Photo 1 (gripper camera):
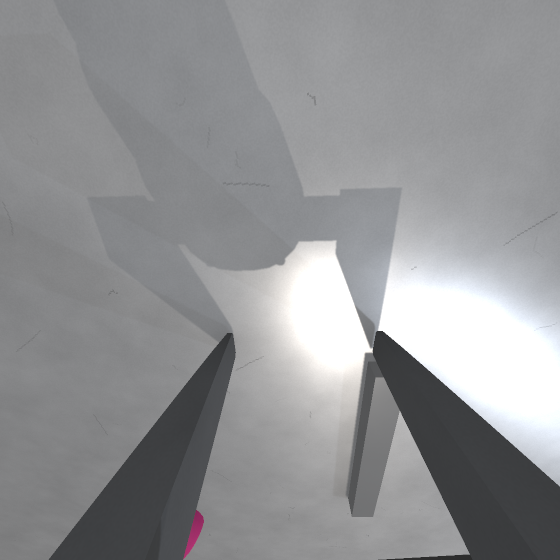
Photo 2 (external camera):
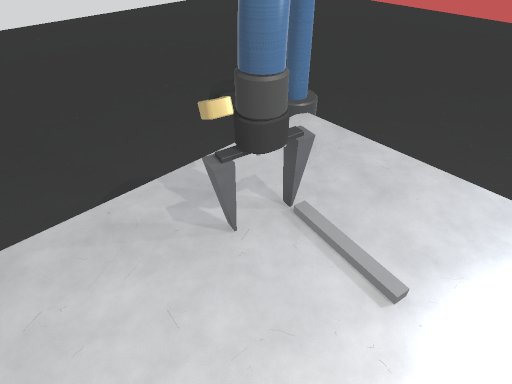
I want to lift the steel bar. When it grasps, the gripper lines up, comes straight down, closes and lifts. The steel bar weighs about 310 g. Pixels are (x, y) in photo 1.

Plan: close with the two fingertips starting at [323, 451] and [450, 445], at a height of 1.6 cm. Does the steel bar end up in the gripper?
No
